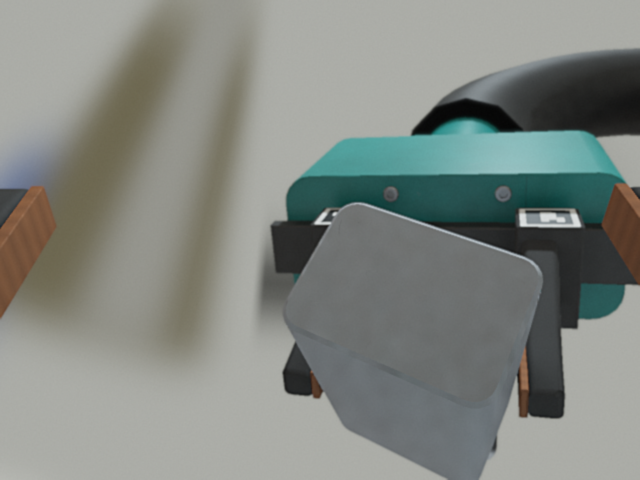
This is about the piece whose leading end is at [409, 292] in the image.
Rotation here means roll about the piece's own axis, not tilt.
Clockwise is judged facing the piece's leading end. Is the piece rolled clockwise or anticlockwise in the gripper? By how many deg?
Clockwise, 19°

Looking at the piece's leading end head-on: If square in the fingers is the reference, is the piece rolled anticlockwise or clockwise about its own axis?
Clockwise

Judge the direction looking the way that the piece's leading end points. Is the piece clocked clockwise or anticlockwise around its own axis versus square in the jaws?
Anticlockwise

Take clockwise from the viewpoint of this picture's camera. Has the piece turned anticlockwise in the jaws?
No
